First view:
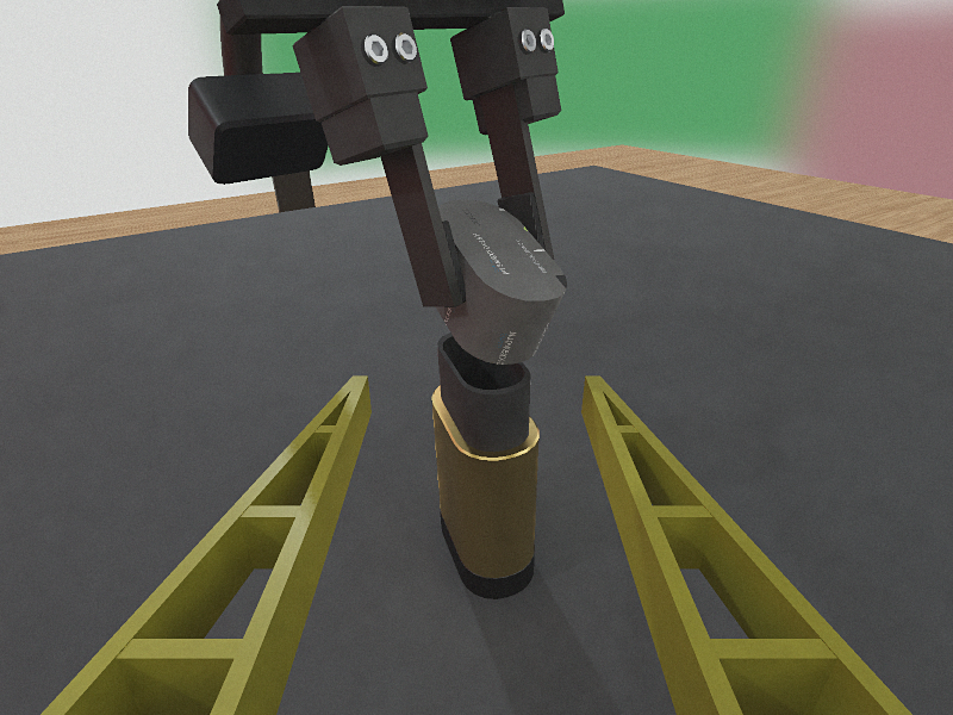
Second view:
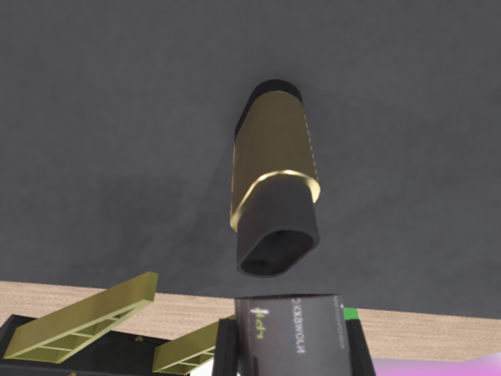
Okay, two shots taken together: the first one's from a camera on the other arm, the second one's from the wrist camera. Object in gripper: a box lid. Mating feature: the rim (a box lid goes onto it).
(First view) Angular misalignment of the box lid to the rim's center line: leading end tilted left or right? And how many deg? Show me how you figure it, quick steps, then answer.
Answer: Leading end at [478, 309]
20 mm back along its center line: [497, 254]
If it were straight, that would be at [476, 244]
The difference has a component of 20.2 px right
At about 3.55 px/mm, that's 20.2 / 3.55 = 5.7 mm
Its rear end leans asin(5.7 / 20) = 17° that way, so its leading end points left
Answer: Left, 17 degrees
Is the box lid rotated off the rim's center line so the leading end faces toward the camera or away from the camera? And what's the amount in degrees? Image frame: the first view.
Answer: Away, 14 degrees
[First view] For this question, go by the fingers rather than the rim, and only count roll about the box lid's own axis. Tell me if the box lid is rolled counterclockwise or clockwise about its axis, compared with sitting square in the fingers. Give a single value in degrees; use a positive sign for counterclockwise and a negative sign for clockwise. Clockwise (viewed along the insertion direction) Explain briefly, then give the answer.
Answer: Across its leading end, its midline runs from [438, 313] to [514, 305]
Square in the fingers, that would run from [446, 323] to [506, 296]
So it's rolled about 19° clockwise
Answer: -19
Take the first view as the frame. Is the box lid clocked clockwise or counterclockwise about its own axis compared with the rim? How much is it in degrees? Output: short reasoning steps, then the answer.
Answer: Across its leading end, its midline runs from [438, 313] to [514, 305]
Matched to the rim, that would run from [436, 309] to [517, 309]
So it's rolled about 8° counterclockwise
Answer: Counterclockwise, 8 degrees
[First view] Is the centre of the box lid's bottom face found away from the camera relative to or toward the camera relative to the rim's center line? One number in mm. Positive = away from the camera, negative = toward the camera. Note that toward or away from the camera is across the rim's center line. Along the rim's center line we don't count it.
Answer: +2.5
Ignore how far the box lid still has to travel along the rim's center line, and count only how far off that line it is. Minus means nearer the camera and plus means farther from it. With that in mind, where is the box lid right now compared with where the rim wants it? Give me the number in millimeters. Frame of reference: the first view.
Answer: +2.5 mm
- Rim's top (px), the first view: [481, 358]
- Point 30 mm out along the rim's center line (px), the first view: [479, 267]
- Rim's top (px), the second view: [274, 255]
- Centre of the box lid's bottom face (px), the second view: [281, 295]
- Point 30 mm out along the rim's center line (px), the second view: [280, 345]
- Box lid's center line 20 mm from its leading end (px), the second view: [287, 364]
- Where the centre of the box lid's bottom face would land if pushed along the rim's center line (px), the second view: [278, 252]
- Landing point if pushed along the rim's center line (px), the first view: [479, 354]
